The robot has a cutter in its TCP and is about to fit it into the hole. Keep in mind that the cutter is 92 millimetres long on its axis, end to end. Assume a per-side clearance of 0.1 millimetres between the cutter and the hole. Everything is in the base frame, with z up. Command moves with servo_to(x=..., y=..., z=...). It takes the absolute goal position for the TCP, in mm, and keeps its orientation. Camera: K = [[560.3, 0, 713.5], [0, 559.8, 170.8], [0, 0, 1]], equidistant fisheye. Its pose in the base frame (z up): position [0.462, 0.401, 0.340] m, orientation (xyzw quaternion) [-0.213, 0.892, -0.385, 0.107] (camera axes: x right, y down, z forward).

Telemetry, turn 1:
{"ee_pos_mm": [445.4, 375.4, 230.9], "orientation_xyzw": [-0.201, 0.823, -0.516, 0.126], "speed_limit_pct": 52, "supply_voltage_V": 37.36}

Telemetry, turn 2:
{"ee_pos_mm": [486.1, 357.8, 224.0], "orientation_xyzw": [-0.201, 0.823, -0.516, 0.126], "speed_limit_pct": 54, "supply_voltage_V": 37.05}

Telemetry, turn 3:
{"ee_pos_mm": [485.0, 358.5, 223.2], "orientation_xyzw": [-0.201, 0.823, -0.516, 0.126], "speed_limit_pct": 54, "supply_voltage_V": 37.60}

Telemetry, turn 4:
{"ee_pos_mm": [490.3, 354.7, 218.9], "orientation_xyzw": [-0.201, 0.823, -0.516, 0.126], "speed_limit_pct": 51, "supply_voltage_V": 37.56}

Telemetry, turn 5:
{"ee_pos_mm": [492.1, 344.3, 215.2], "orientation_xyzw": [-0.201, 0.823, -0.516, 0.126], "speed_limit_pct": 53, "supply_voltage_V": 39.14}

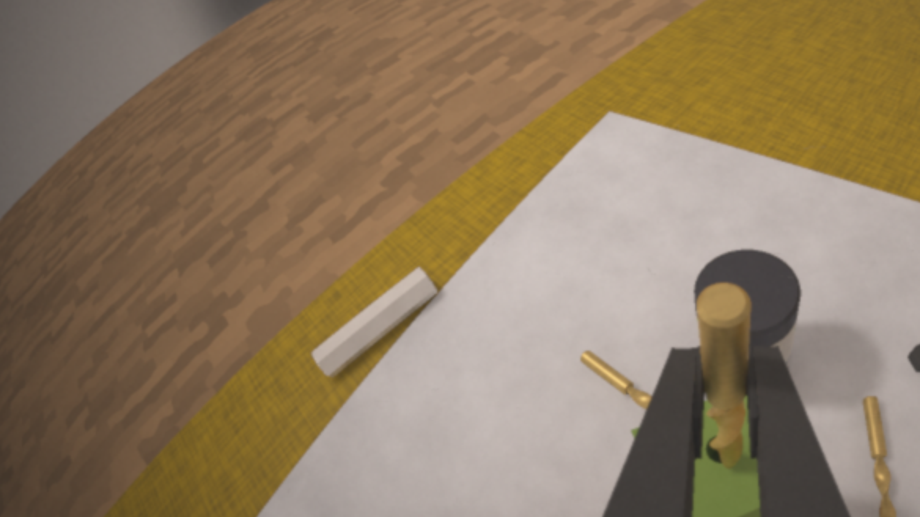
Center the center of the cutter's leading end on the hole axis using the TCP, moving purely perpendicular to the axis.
servo_to(x=495.1, y=342.3, z=215.2)
